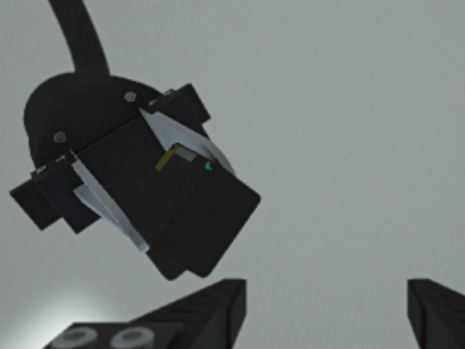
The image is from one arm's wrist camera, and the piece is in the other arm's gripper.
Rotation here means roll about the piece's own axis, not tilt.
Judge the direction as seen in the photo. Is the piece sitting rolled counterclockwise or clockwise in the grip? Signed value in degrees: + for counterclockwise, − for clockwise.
19.6
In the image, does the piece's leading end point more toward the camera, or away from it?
toward
